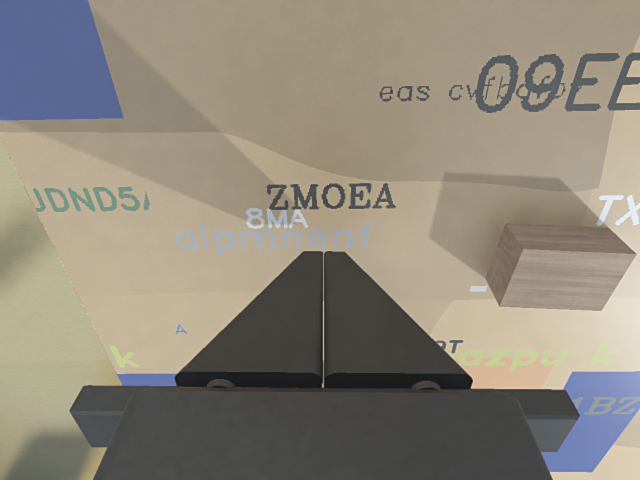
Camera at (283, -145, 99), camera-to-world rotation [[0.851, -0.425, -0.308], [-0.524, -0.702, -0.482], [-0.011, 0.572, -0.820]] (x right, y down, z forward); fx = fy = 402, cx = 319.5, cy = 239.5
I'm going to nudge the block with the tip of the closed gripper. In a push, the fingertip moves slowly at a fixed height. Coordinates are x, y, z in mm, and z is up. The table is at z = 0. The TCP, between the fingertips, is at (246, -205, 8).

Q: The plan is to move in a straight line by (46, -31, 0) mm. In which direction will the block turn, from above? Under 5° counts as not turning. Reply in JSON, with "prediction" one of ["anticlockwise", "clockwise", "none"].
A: {"prediction": "none"}

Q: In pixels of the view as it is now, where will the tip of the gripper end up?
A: (516, 267)
